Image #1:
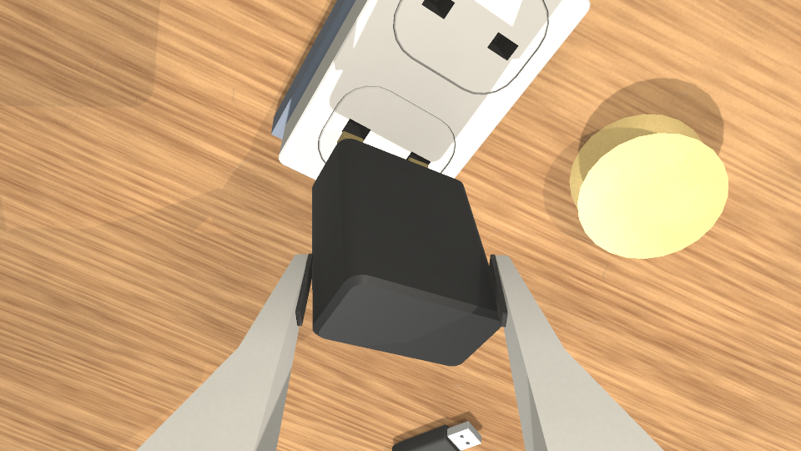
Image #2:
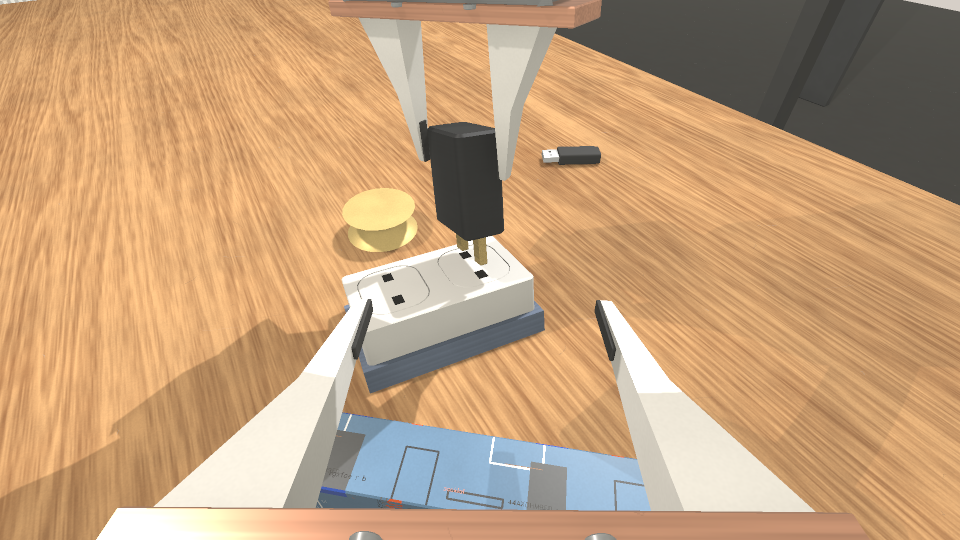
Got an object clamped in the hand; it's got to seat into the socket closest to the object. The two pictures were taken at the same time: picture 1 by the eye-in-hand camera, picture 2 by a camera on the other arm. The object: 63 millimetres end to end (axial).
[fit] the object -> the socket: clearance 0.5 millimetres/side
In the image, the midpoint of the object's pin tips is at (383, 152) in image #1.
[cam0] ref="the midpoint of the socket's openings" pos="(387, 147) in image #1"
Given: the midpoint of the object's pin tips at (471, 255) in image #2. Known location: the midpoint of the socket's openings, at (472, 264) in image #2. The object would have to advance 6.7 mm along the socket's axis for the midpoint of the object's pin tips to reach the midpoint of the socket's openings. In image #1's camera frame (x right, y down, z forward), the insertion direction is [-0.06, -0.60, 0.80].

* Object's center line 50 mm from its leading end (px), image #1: (404, 282)
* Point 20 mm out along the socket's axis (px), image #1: (390, 182)
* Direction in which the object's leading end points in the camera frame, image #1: [-0.12, -0.68, 0.72]
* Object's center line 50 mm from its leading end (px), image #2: (463, 156)
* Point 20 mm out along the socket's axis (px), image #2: (469, 230)
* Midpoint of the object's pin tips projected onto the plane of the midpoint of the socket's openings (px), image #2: (472, 266)
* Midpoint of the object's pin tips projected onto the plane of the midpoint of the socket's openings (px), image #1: (382, 141)
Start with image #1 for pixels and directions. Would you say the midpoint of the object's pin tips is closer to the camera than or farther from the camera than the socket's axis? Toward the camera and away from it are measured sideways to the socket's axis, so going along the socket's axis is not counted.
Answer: Closer
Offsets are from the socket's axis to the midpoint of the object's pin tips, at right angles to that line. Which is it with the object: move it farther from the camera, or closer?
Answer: Move it farther from the camera, 2 mm.
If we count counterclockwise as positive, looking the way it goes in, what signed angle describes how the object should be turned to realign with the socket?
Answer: -3°
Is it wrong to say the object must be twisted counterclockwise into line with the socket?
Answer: Yes
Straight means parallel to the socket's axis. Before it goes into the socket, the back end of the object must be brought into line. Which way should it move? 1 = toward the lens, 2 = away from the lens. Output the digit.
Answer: 1
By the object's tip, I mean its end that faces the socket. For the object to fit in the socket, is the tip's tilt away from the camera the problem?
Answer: No
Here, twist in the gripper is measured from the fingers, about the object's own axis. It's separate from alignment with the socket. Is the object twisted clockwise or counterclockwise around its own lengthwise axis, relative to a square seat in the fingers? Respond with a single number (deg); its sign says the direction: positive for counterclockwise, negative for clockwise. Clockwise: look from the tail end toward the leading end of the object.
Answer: -30
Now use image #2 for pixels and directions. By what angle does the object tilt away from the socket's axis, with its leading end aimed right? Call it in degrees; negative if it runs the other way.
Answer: -2
